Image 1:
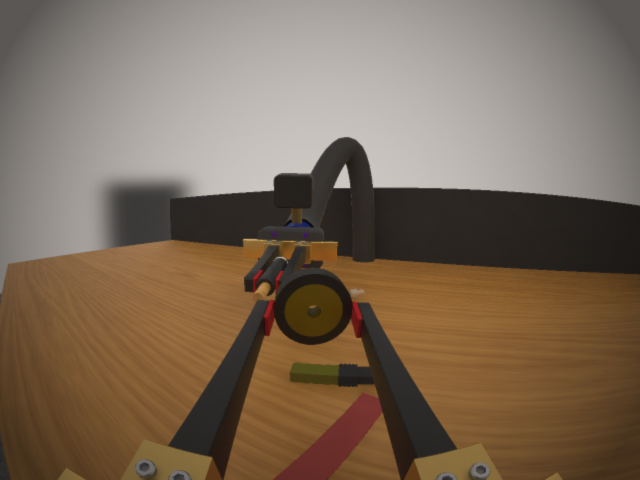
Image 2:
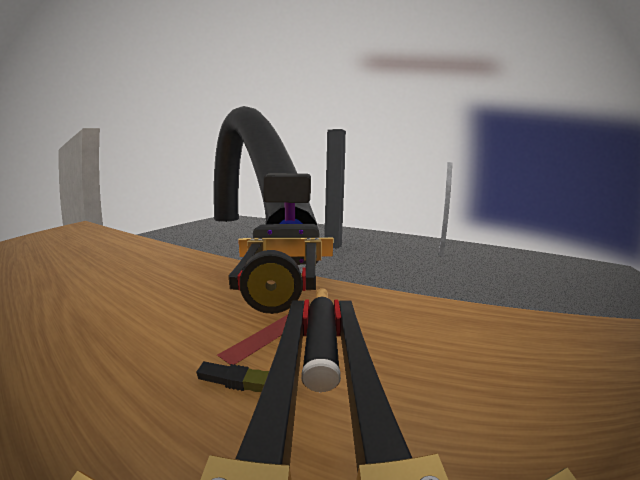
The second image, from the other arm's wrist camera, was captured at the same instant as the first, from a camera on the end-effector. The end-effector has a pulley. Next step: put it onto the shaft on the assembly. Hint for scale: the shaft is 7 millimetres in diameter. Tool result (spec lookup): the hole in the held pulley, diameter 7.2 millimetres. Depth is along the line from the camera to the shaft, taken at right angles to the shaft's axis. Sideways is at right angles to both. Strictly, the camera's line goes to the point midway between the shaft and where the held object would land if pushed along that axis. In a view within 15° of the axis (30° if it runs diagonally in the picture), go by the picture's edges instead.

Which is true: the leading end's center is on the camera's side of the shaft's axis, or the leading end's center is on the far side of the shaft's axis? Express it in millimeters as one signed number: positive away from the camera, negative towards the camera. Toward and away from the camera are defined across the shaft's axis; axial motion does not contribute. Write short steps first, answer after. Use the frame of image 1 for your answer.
Image 1: leading end at (311, 302), shaft at (257, 298)
Image 2: leading end at (270, 285), shaft at (322, 293)
Let g be the gap along the axis, d the offset away from image 1's camera, and s the offset to the right in image 1
s ≈ 29.1 mm
In image 1 it looks -14.4 mm out along the axis: 0.46 g + 0.87 d - 0.18 s = -14.4
In image 2 it looks 4.4 mm out along the axis: 0.38 g - 0.86 d - 0.35 s = 4.4
Solving: g = 6.6 mm, d = -14.0 mm
Final answer: -14.0
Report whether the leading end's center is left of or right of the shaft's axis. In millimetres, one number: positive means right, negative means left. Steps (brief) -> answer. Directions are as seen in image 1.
Leading end at (311, 302), shaft at (257, 298)
Gap along the axis ≈ 6.5 mm
Pushed straight on, it lands at (312, 297)
Its miss has a component of 50.1 px right
Scale that way ≈ 1.72 px/mm
Offset = 50.1 / 1.72 = 29.1 mm
Final answer: 29.1
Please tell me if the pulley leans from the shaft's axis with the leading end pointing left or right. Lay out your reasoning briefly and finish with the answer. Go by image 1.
Leading end at (311, 302)
10 mm back along its center line: (313, 309)
If it were straight, that would be at (310, 309)
The difference has a component of 3.0 px right
At about 1.92 px/mm, that's 3.0 / 1.92 = 1.6 mm
Its tail end leans asin(1.6 / 10) = 9° that way, so its leading end points left
Final answer: Left
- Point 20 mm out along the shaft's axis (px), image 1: (248, 312)
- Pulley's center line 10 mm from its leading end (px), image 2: (271, 280)
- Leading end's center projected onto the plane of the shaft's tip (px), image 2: (269, 289)
